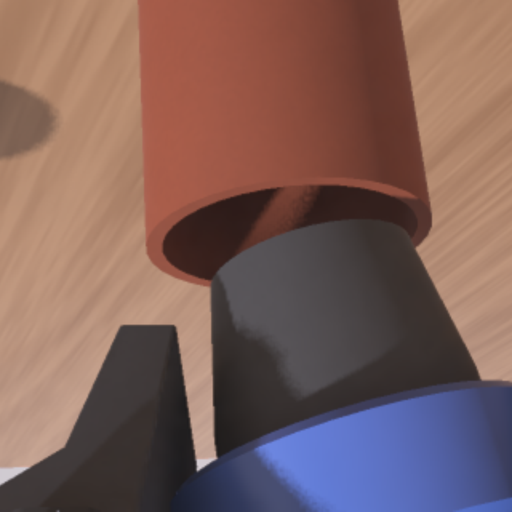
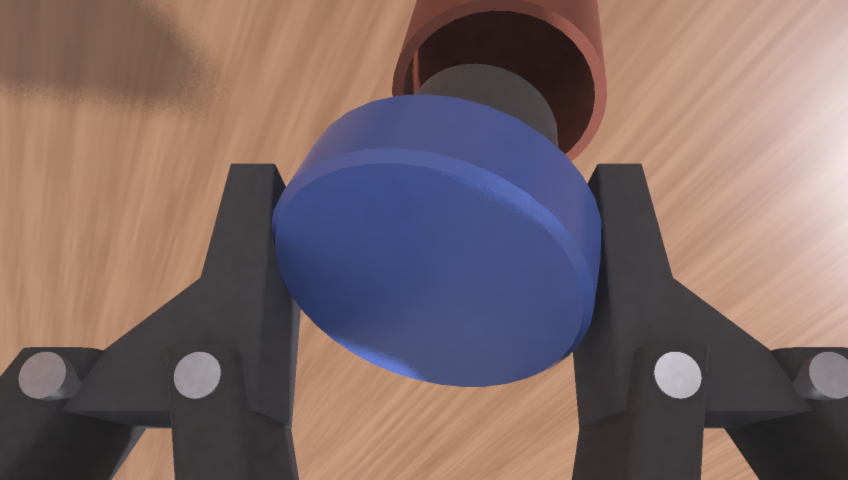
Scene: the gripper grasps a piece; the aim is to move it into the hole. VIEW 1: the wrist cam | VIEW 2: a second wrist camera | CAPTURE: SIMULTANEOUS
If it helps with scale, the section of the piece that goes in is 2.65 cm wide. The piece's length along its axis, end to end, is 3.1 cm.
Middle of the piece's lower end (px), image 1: (312, 266)
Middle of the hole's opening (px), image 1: (292, 239)
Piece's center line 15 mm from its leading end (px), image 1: (347, 403)
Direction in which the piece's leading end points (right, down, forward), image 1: [-0.29, -0.86, 0.43]
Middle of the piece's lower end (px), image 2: (481, 131)
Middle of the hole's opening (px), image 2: (497, 101)
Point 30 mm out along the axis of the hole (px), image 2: (482, 246)
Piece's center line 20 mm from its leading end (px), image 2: (447, 224)
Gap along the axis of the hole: 0.4 cm
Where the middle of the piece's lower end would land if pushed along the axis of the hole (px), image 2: (483, 115)
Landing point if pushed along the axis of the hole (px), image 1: (308, 229)

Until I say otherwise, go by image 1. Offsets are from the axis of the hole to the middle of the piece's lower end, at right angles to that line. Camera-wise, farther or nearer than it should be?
Nearer

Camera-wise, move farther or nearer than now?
Farther

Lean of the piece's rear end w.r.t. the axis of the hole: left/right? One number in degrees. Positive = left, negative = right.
-8

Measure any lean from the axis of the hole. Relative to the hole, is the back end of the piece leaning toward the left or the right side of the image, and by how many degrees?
Toward the right side, 8 degrees

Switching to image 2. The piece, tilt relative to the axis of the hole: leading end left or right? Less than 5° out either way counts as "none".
Right

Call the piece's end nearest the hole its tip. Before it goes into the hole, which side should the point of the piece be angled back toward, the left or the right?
It should be angled back toward the left.
